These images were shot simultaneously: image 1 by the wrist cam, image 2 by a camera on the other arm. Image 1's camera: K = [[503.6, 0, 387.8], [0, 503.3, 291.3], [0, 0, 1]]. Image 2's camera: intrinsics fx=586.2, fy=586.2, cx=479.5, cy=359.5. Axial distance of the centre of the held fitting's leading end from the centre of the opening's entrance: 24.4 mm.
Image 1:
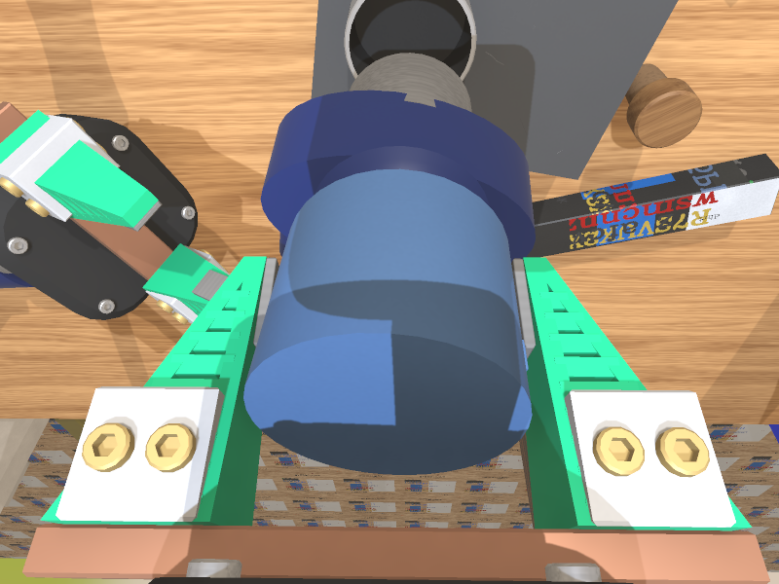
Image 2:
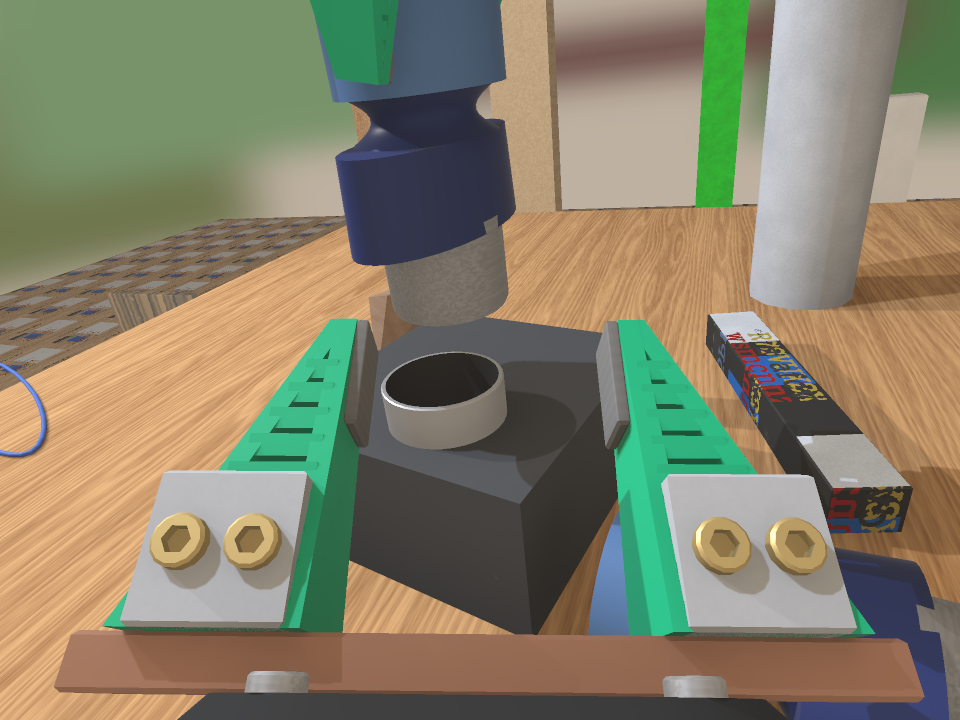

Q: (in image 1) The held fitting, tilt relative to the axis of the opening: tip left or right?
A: right

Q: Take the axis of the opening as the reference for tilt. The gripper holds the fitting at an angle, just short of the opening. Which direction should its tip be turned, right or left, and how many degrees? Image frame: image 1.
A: Left, 2 degrees

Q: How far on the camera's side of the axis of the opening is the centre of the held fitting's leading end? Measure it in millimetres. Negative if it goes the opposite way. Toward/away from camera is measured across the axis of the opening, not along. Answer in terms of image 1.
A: -7

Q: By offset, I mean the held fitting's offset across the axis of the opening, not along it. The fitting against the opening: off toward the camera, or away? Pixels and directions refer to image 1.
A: away
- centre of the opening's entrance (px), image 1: x=410, y=47
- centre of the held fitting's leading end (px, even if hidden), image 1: x=408, y=113
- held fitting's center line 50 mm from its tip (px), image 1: x=398, y=248
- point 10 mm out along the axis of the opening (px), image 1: x=410, y=63
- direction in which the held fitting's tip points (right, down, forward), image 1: [0.06, -0.74, 0.66]
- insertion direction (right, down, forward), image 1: [0.02, -0.74, 0.67]
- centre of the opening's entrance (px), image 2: x=442, y=377
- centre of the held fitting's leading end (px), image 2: x=451, y=302
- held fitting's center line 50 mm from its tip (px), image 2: x=422, y=106
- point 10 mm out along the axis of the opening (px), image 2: x=437, y=347
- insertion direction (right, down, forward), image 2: [0.10, 0.89, 0.44]
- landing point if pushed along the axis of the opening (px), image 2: x=461, y=380
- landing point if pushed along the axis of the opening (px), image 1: x=407, y=70
